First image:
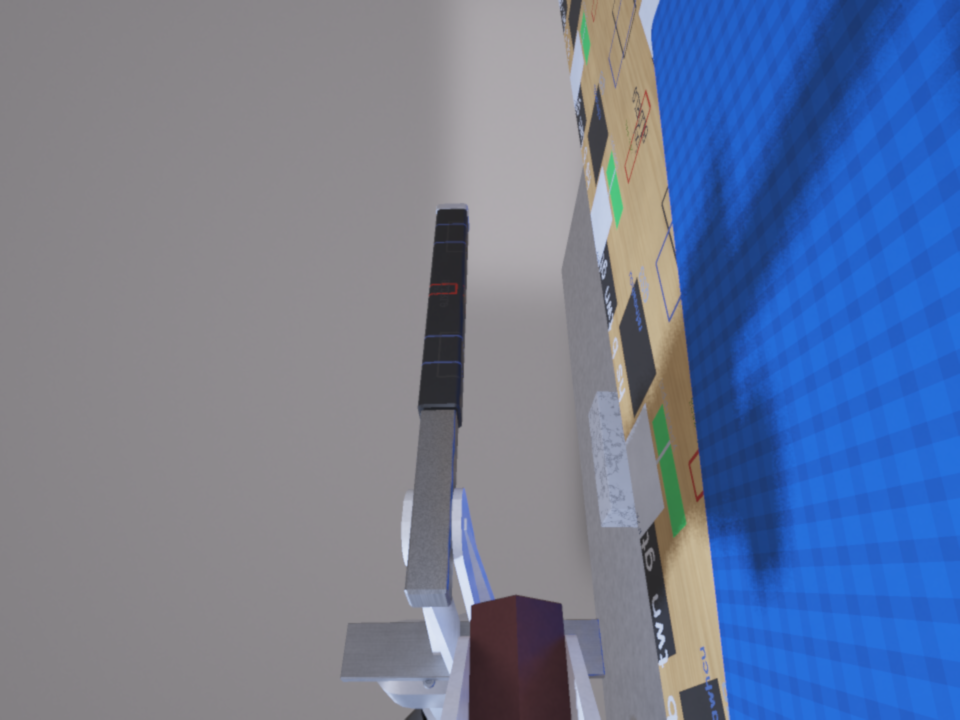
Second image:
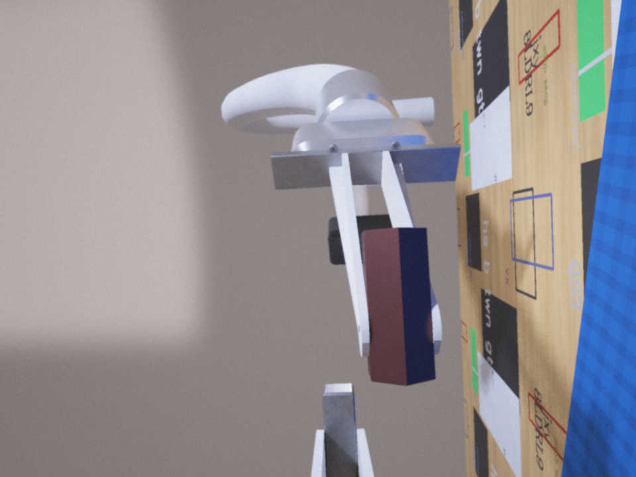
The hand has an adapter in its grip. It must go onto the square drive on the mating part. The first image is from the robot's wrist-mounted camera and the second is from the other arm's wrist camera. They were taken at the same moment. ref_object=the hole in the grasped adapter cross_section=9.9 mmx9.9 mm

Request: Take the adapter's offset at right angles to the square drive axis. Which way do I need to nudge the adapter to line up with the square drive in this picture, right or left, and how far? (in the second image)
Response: Left, 19.1 mm
